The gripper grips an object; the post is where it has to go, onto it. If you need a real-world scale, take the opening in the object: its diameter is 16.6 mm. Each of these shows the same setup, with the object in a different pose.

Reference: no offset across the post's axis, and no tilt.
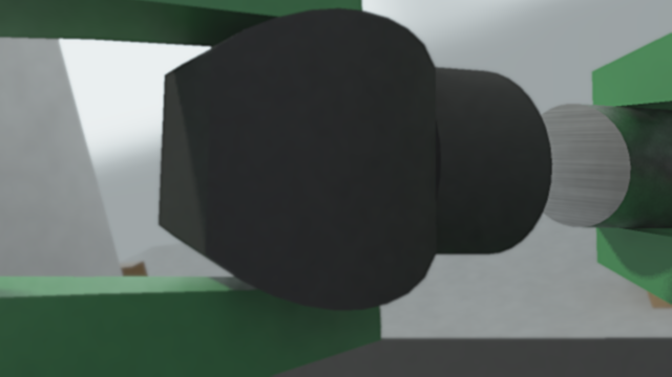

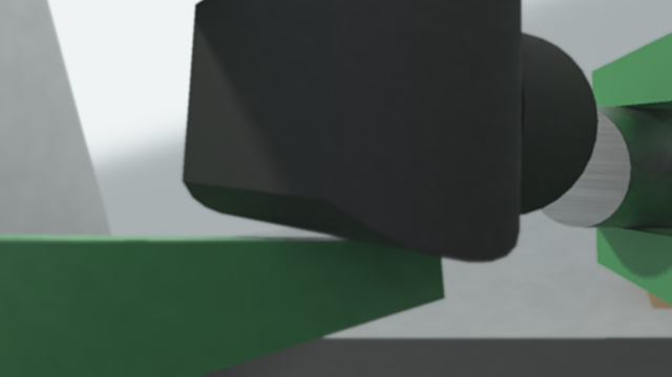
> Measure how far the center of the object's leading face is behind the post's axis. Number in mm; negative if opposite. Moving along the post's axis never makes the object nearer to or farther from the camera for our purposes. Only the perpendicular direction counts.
-1.6
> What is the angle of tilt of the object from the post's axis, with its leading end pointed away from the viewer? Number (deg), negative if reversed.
+17

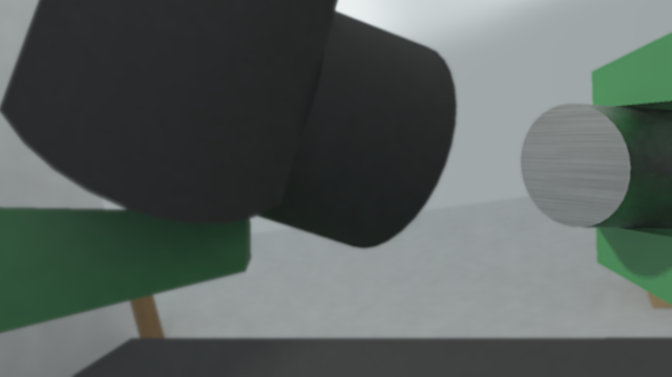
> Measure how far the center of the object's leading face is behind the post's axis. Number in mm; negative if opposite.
-6.6
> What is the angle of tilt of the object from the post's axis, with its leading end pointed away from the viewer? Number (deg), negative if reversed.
-1

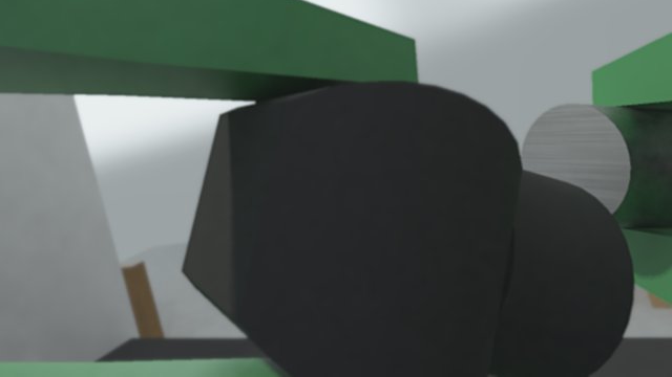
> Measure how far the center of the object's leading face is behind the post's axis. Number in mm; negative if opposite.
-4.8
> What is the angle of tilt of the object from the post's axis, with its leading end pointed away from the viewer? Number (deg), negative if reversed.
0

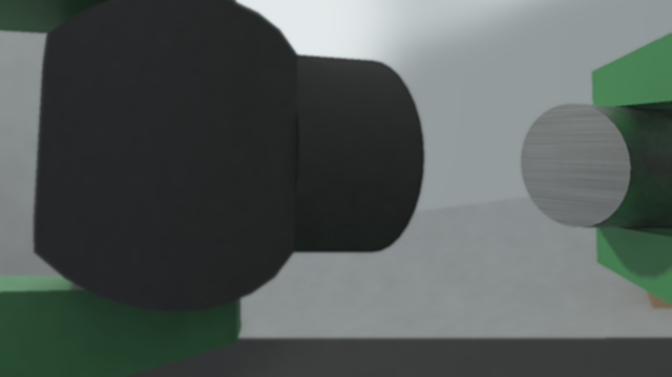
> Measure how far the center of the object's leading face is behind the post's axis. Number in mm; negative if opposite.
+0.1
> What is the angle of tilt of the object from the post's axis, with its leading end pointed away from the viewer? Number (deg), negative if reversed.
0

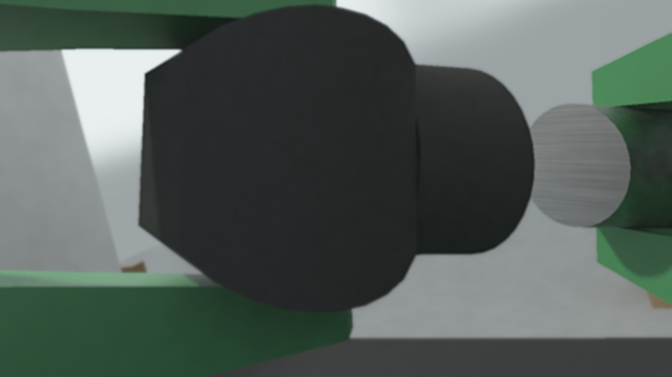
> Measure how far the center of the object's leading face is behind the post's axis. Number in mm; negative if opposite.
-0.4
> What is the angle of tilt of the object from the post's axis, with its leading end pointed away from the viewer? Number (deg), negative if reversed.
0

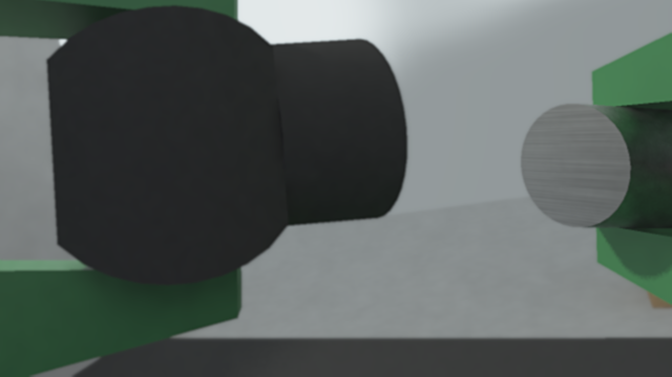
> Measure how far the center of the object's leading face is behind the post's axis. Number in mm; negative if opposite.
+3.9
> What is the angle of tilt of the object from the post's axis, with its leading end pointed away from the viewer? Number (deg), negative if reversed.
-8

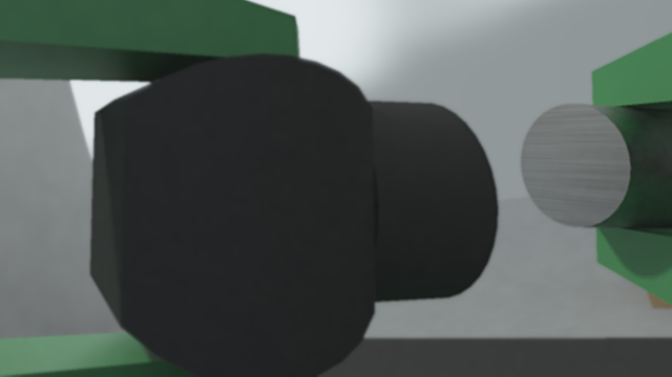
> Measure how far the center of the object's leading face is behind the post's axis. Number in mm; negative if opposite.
-1.4
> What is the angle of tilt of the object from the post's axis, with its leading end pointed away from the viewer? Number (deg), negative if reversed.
+1
